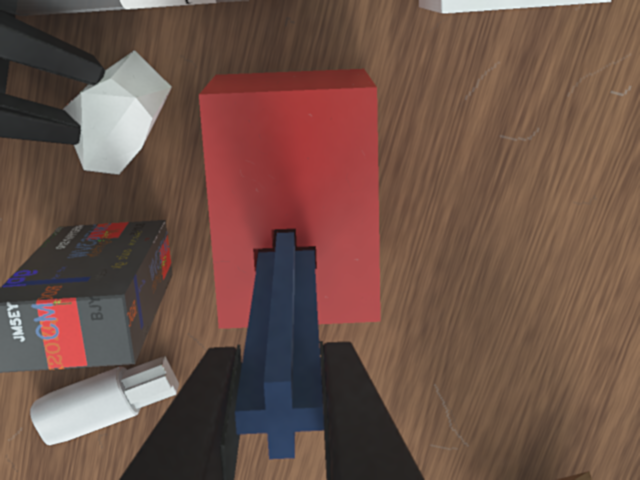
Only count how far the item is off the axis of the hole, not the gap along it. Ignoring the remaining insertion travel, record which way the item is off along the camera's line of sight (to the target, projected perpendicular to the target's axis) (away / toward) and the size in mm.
Toward, 1 mm
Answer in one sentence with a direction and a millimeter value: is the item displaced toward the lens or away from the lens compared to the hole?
It is displaced 1 mm toward the lens.
